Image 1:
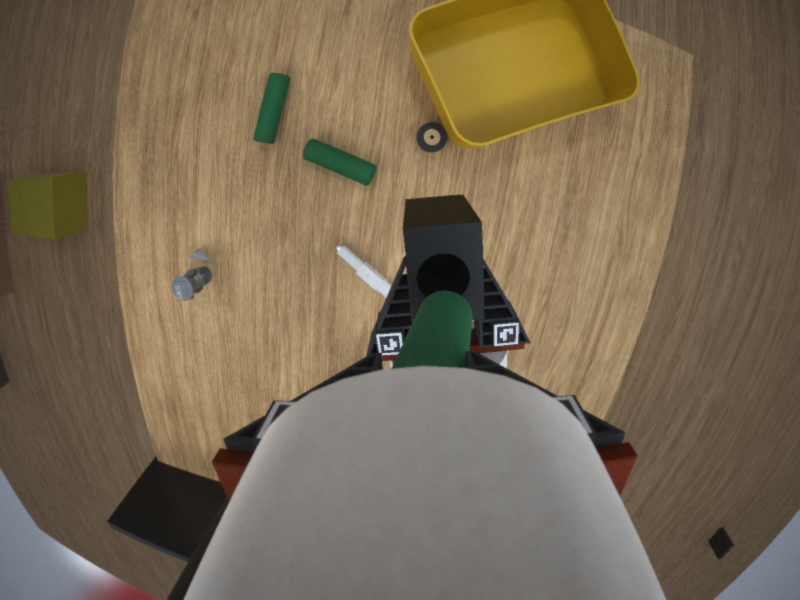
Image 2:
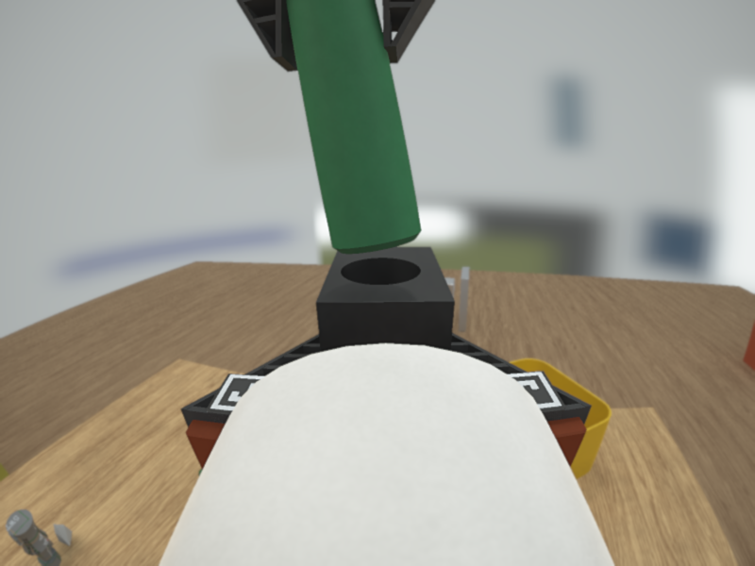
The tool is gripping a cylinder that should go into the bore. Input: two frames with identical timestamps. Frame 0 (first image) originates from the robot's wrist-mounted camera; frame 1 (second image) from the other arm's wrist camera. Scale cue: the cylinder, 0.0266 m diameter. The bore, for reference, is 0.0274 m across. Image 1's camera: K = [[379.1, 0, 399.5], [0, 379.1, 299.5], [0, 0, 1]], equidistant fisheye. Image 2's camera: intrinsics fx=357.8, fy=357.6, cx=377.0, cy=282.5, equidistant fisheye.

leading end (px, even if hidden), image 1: (445, 314)
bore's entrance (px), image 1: (443, 278)
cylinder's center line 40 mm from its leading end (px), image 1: (435, 352)
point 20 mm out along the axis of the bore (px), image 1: (446, 295)
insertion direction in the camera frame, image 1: [0.04, -0.44, 0.90]
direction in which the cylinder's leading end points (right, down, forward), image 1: [0.21, -0.34, 0.91]
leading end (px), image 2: (378, 244)
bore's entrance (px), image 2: (380, 269)
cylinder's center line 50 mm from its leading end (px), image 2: (346, 79)
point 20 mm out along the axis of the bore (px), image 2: (379, 212)
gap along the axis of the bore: 13.0 mm
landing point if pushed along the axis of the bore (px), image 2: (378, 285)
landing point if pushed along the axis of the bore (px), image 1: (444, 303)
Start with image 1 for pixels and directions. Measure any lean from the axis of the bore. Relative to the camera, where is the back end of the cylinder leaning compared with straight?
Toward the camera
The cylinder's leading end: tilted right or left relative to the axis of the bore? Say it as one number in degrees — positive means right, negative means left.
9.1
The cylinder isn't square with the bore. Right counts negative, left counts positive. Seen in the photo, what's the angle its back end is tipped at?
9.1°
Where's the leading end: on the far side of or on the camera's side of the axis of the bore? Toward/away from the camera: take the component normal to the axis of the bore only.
far side
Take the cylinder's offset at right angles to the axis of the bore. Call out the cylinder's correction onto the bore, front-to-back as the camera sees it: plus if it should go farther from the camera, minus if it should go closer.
-13.8 mm
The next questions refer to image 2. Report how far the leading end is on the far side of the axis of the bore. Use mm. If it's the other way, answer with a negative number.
-13.9
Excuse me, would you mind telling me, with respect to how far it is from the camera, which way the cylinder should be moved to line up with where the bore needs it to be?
Farther from the camera
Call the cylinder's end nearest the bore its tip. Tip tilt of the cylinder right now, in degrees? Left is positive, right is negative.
-9.6°
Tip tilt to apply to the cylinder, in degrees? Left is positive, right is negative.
+9.6°
